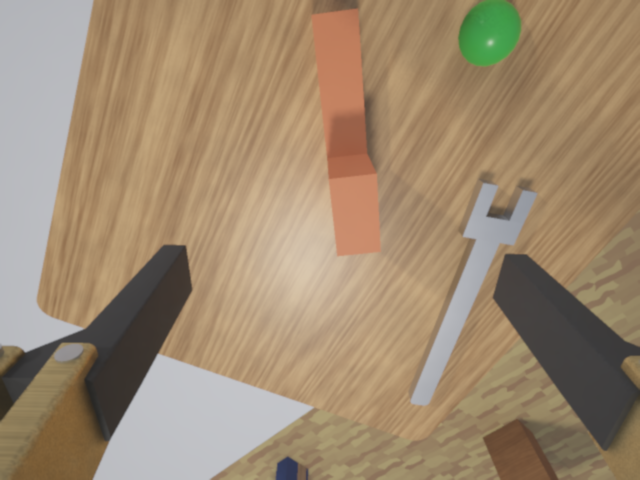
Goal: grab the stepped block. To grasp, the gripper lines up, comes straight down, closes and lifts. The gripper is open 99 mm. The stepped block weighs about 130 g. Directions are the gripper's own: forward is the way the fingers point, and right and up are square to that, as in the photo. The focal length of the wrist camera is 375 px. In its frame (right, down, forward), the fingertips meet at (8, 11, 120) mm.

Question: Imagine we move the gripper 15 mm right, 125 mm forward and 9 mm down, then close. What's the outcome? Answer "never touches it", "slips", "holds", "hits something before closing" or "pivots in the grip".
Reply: holds

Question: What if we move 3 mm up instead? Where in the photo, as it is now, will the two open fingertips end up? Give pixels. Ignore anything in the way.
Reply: (188, 259) and (500, 267)

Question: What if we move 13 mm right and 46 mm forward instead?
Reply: (254, 214) and (483, 220)

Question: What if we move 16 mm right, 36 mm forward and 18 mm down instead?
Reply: (258, 262) and (489, 268)
